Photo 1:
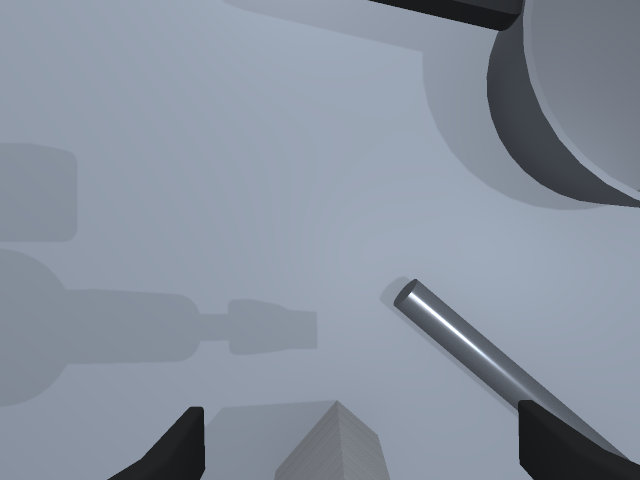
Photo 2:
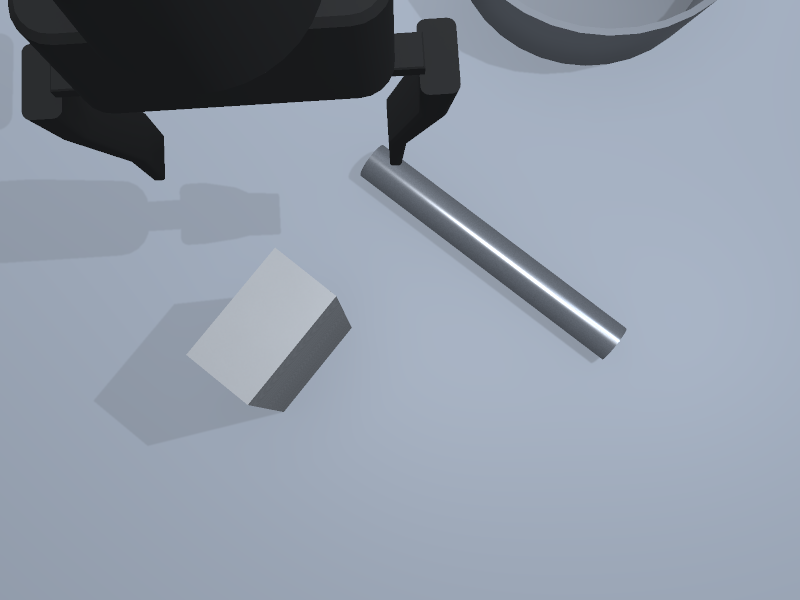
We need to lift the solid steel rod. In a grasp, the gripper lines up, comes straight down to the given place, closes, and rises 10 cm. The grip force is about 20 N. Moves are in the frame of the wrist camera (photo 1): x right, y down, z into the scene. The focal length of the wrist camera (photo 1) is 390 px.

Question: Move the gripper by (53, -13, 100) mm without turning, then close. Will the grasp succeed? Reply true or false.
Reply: false
